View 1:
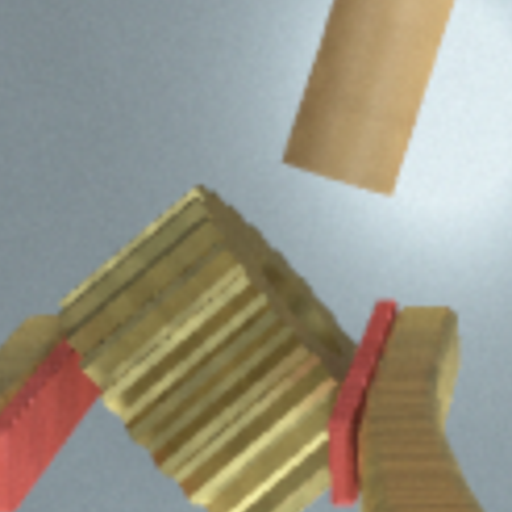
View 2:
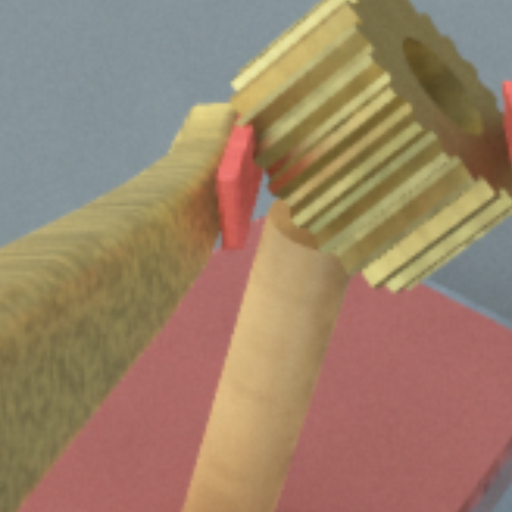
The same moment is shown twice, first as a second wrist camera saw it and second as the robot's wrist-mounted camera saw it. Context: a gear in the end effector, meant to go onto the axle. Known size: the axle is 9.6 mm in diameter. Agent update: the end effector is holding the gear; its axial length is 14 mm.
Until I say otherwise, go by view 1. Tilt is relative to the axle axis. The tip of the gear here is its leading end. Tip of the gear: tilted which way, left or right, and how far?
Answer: 32° to the right
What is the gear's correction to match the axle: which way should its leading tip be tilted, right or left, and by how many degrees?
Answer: Left, 32 degrees
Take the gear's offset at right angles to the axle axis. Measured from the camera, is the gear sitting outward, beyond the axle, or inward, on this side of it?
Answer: Inward
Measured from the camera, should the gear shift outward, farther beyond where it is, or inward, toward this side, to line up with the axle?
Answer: Outward
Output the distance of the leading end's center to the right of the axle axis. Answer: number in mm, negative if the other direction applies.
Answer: 0
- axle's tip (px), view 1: [336, 179]
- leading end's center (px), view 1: [299, 304]
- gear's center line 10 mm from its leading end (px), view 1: [200, 389]
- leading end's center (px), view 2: [327, 177]
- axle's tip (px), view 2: [316, 222]
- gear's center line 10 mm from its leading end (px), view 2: [412, 110]
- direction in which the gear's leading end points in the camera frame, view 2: [-0.73, 0.58, 0.36]
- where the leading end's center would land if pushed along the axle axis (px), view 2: [300, 267]
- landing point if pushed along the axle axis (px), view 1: [338, 182]
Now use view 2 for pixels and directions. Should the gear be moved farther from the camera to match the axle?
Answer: Yes
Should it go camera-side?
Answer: No.
